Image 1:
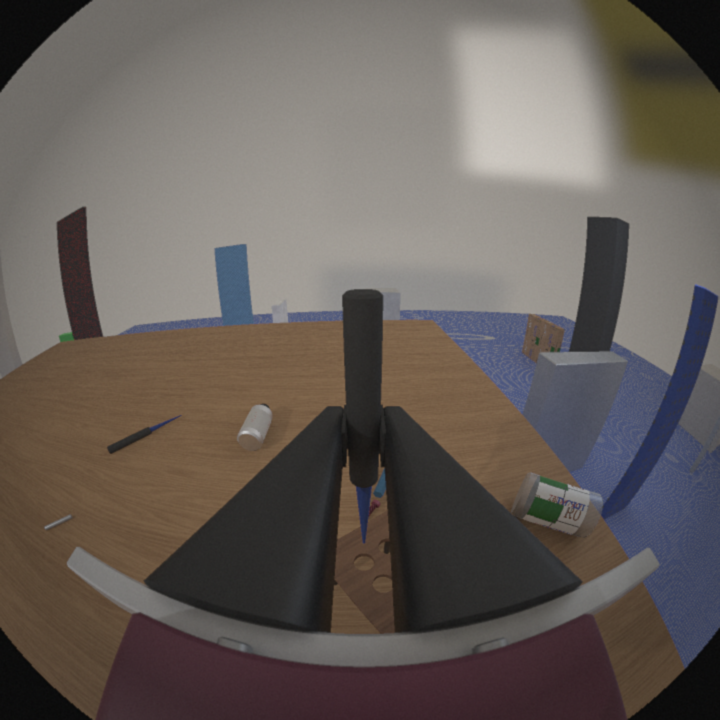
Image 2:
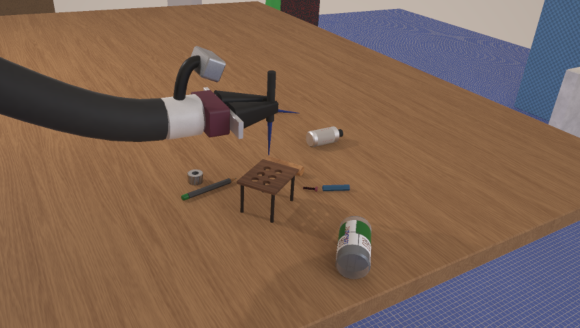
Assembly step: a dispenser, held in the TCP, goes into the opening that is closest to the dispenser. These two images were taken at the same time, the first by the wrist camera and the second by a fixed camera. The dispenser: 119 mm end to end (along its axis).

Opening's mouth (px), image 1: [363, 561]
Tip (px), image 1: [363, 542]
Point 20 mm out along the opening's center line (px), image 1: [364, 546]
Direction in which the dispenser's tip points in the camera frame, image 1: [0.01, 0.92, 0.40]
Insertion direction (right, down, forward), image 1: [0.01, 0.92, 0.40]
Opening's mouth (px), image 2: [267, 168]
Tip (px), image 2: [268, 155]
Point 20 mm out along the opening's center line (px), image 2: [267, 155]
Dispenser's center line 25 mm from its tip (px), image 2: [269, 138]
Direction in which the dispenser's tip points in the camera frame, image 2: [-0.06, 0.88, 0.48]
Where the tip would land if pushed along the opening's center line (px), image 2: [268, 168]
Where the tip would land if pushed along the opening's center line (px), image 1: [363, 559]

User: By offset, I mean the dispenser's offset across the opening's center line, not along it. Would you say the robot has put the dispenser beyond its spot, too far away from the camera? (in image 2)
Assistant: Yes

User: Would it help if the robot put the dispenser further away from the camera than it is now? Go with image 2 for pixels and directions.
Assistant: No

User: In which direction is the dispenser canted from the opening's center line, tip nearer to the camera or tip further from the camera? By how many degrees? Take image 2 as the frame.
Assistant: 0.3° nearer
